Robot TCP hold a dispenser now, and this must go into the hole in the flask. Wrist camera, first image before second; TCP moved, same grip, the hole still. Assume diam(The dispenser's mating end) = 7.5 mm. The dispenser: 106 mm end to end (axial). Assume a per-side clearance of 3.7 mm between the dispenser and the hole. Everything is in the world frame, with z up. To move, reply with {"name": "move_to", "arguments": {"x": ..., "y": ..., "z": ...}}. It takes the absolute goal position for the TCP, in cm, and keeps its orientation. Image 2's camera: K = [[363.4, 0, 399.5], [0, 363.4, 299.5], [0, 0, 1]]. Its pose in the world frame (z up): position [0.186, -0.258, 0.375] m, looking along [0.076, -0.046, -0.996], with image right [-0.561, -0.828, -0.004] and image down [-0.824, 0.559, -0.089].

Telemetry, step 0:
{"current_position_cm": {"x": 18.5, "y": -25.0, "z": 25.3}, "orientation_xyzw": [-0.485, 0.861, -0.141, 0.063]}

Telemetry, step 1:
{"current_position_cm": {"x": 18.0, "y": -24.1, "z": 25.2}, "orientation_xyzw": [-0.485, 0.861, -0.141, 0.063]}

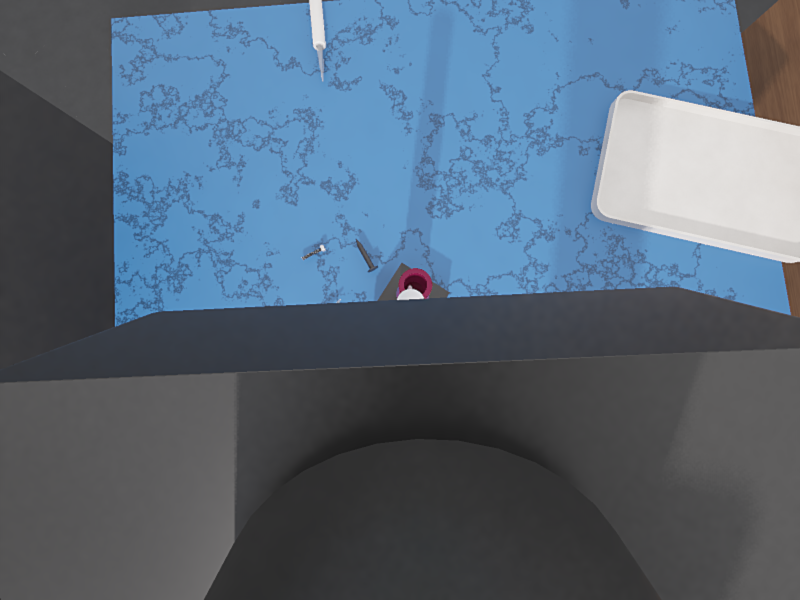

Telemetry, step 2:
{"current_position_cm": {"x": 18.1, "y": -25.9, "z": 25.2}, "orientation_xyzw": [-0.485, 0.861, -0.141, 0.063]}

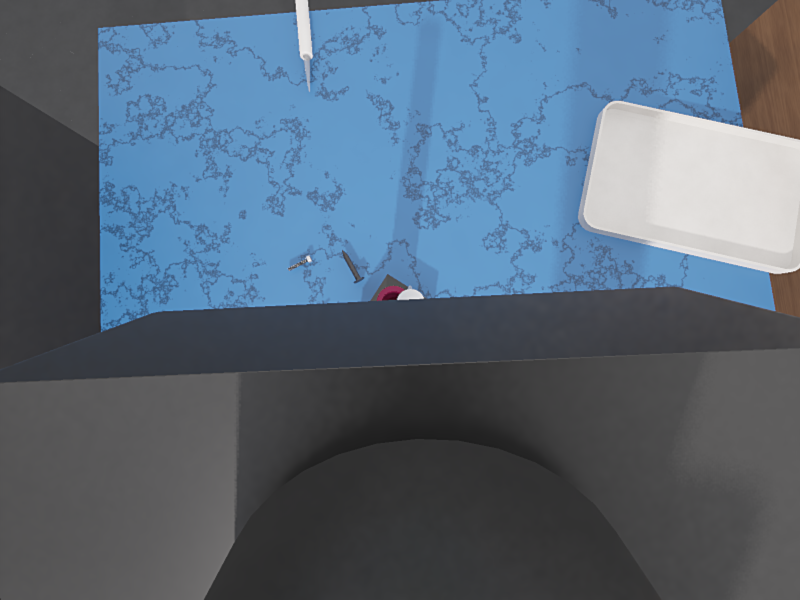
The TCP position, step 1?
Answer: {"x": 18.0, "y": -24.1, "z": 25.2}
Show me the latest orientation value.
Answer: [-0.485, 0.861, -0.141, 0.063]
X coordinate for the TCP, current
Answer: 18.1
